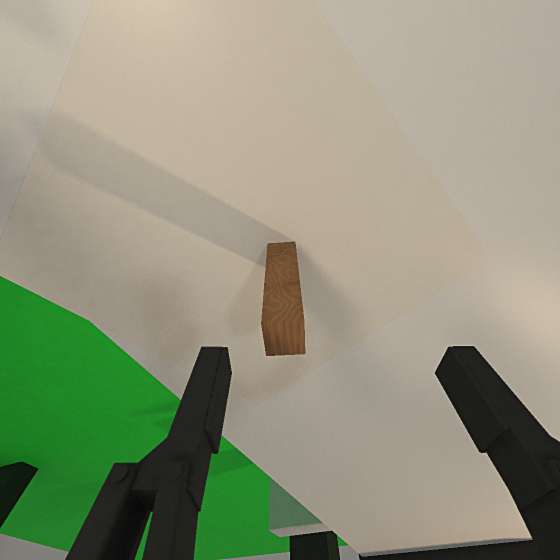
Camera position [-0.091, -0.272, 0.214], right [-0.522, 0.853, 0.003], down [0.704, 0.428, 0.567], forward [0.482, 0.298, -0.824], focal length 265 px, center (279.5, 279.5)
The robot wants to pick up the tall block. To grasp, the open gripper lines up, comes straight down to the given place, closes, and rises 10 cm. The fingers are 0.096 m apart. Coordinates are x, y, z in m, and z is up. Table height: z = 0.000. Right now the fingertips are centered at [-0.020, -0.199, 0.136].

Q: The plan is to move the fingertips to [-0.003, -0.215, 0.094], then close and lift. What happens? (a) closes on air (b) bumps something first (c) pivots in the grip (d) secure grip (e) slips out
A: d

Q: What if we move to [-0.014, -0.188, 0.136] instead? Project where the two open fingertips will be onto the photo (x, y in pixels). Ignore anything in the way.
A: [245, 374] and [446, 373]

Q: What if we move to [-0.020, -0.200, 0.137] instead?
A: [226, 361] and [439, 361]

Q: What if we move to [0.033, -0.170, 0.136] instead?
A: [235, 427] and [399, 426]

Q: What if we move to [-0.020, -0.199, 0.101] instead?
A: [239, 309] and [409, 309]

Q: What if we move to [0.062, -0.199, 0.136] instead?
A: [171, 435] and [330, 435]

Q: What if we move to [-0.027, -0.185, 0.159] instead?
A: [260, 411] and [509, 411]

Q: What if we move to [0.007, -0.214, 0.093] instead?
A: [199, 320] and [354, 320]

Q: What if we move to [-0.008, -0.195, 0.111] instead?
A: [233, 338] and [405, 338]
